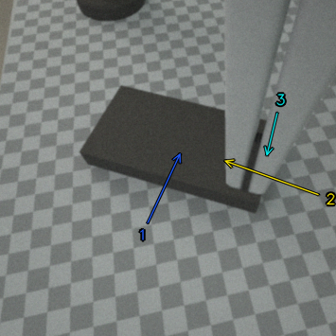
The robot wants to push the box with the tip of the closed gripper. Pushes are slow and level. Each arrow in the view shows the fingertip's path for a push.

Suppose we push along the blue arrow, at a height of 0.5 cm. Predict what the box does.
It slides along with almost no turn.
